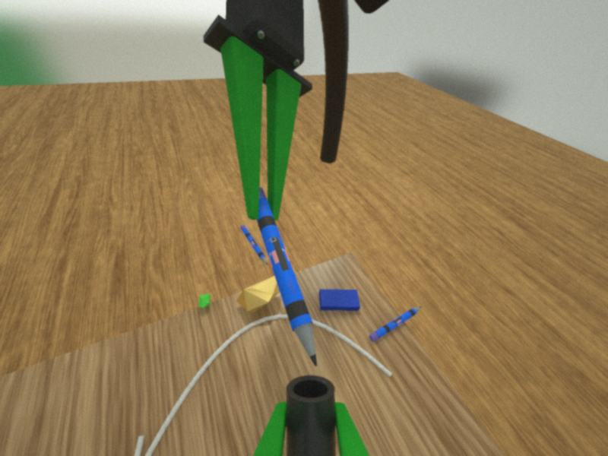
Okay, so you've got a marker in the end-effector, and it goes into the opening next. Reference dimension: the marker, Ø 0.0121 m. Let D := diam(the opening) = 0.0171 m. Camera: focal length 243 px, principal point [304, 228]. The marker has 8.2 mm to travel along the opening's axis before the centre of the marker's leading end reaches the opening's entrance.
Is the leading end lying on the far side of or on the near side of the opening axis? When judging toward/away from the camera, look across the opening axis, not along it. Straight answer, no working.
Far side

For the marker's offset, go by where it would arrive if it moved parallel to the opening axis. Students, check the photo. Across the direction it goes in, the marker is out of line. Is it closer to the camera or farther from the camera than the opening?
Farther

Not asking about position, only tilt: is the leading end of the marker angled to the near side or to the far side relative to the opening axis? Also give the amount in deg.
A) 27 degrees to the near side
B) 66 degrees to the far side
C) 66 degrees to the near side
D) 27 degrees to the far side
A

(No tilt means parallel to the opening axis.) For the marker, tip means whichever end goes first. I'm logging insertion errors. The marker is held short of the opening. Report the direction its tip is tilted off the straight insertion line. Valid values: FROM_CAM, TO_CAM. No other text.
TO_CAM

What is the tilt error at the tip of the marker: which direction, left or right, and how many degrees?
Right, 21°

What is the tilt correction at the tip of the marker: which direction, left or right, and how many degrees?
Left, 21°

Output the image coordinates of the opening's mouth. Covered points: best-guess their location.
[310, 386]

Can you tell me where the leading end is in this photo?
[316, 365]

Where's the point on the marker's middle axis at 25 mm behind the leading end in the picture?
[299, 318]

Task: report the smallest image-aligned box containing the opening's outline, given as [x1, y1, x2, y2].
[293, 378, 327, 396]

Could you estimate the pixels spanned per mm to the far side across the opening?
1.1

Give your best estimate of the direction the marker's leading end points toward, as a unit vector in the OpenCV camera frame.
[0.35, 0.78, -0.52]

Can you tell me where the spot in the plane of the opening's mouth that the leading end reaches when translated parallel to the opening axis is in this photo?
[316, 382]
